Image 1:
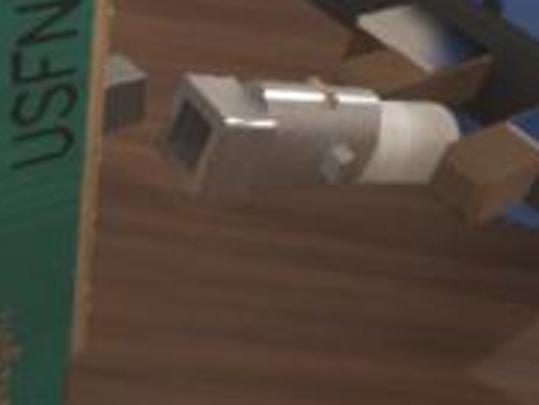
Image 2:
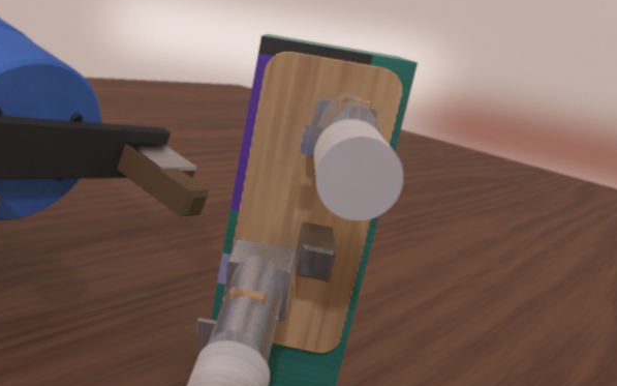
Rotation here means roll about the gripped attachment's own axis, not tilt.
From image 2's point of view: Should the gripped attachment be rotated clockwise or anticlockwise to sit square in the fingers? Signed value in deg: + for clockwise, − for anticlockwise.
-1
